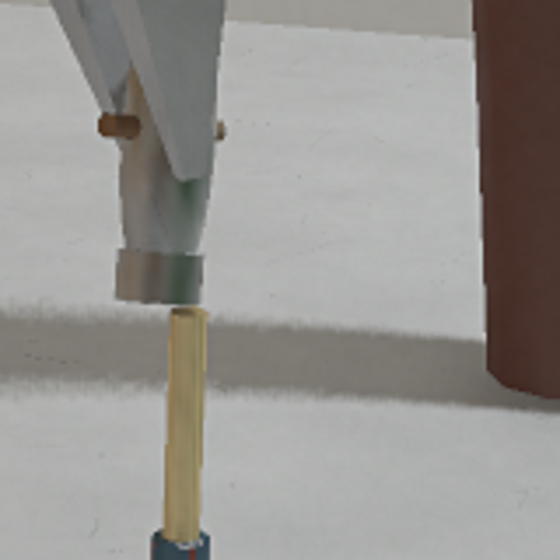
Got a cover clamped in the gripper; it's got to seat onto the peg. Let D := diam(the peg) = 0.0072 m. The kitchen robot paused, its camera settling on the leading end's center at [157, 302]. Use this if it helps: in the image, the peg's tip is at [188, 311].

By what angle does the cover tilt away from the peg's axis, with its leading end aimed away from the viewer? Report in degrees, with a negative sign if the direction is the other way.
-13
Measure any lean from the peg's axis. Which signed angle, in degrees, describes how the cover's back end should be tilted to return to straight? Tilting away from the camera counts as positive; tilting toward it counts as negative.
-13°
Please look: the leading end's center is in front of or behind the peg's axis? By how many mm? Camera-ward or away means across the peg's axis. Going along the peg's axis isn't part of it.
Unclear from this view: somewhere between 7.0 mm in front and 4.0 mm behind. A closer look or another angle would help.
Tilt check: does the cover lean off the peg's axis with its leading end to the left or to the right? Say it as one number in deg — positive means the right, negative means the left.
-2
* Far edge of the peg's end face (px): [188, 306]
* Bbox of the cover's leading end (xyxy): [114, 298, 200, 306]
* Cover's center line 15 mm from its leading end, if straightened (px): [159, 225]
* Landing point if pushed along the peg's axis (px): [156, 313]
